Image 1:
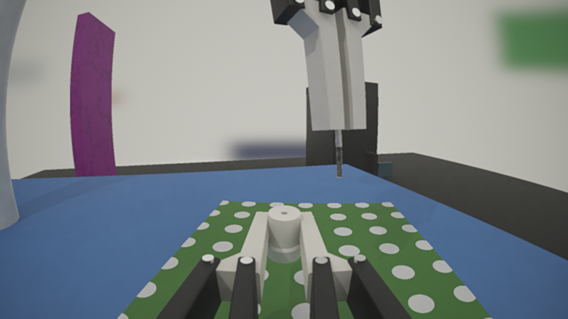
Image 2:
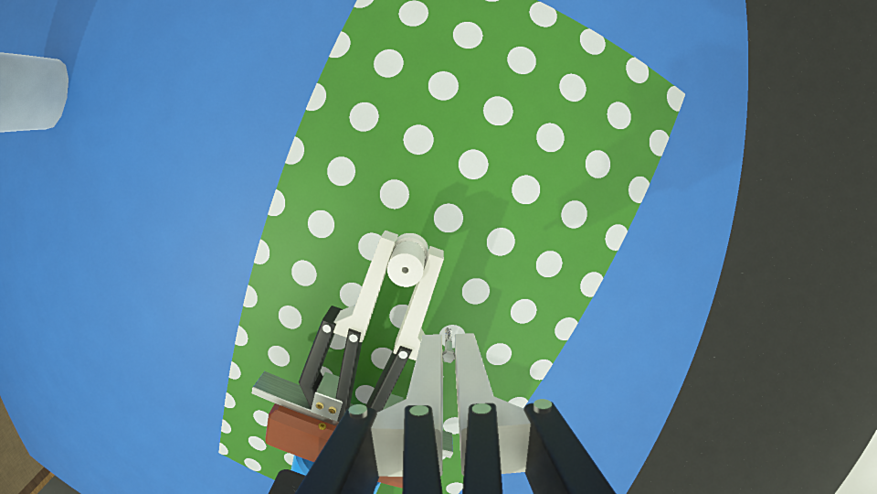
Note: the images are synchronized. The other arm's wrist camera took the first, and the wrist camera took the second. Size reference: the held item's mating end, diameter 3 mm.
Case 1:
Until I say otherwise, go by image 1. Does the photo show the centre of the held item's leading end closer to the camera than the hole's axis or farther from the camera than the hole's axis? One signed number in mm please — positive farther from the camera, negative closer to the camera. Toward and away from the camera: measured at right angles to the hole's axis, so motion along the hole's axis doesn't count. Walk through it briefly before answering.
Image 1: tip at [339, 177], hole at [284, 212]
Image 2: tip at [448, 330], hole at [405, 270]
Let g be the gap along the axis, d the offset away from image 1's camera, and s the offset to the right in image 1
s ≈ 26.8 mm
In image 1 it looks 16.6 mm out along the axis: 0.88 g + 0.47 d - 0.06 s = 16.6
In image 2 it looks 21.1 mm out along the axis: 0.41 g - 0.89 d + 0.19 s = 21.1
Solving: g = 24.3 mm, d = -6.8 mm
Answer: -6.8
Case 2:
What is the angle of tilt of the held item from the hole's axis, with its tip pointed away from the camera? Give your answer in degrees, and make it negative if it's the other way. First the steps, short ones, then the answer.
If it were straight, the held item would be seen about 70° from end-on
It's seen about 80° from end-on
Its rear end leans 80 - 70 = 10° farther from the camera, so its tip points closer to the camera
Answer: -10
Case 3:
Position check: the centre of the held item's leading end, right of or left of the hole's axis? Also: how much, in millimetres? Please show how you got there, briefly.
Tip at [339, 177], hole at [284, 212]
Gap along the axis ≈ 24.2 mm
Pushed straight in, it lands at [334, 221]
Its miss has a component of 51.1 px right
Scale that way ≈ 1.91 px/mm
Offset = 51.1 / 1.91 = 26.8 mm
Answer: Right, 26.8 mm
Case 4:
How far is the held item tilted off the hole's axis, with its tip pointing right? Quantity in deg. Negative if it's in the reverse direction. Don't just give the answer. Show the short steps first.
Tip at [339, 177]
20 mm back along its center line: [338, 134]
If it were straight, that would be at [342, 135]
The difference has a component of 3.4 px left
At about 2.15 px/mm, that's 3.4 / 2.15 = 1.6 mm
Its rear end leans asin(1.6 / 20) = 5° that way, so its tip points right
Answer: 5
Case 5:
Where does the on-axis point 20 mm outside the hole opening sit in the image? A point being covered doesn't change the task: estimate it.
[284, 178]
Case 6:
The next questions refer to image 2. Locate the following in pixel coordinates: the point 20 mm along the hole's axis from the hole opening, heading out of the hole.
[400, 288]
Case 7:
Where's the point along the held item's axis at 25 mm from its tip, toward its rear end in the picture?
[448, 354]
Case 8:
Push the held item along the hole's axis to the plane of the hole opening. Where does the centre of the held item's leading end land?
[447, 304]
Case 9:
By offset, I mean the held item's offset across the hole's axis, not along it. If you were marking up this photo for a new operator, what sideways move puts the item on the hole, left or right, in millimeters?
Left, 22.6 mm
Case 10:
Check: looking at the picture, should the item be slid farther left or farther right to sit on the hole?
Farther left
